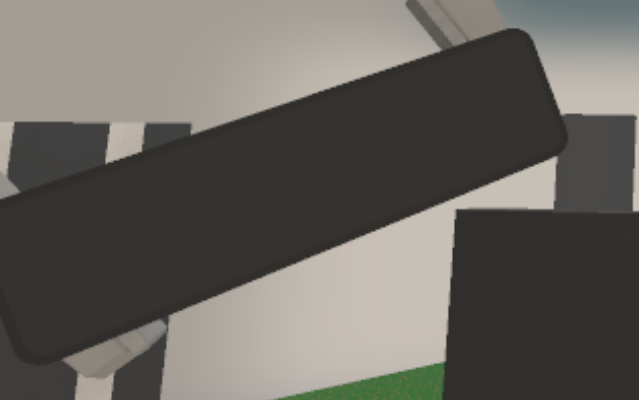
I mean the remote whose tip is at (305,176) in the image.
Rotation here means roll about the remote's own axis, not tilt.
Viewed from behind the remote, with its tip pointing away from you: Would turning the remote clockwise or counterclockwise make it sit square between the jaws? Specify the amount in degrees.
Clockwise, 17 deg

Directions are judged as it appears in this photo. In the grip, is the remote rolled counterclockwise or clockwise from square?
Clockwise

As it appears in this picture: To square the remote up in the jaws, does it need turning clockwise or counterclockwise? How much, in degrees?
Counterclockwise, 17 deg
